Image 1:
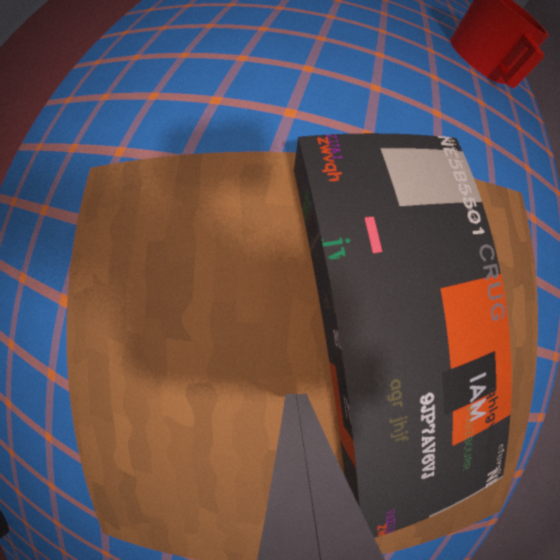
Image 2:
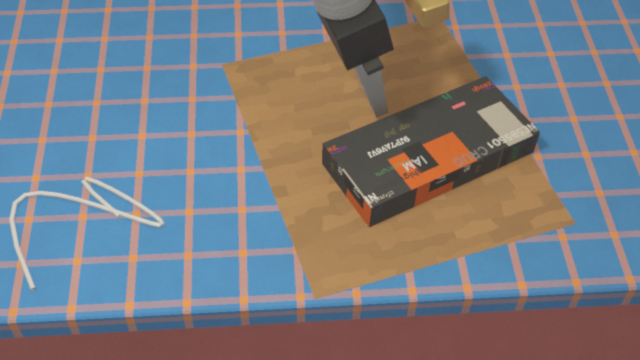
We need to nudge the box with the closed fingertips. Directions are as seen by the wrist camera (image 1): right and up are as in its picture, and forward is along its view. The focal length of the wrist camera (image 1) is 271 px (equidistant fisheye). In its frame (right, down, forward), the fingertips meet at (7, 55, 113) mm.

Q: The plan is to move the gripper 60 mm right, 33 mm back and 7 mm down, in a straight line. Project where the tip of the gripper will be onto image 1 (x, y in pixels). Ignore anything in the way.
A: (448, 438)

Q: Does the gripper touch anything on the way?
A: Yes

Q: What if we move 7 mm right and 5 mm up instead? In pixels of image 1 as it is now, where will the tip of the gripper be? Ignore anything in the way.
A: (311, 394)

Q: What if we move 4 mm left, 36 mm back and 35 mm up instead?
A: (290, 351)

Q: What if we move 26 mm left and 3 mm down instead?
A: (237, 408)

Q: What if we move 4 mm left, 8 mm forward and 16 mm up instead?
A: (286, 365)
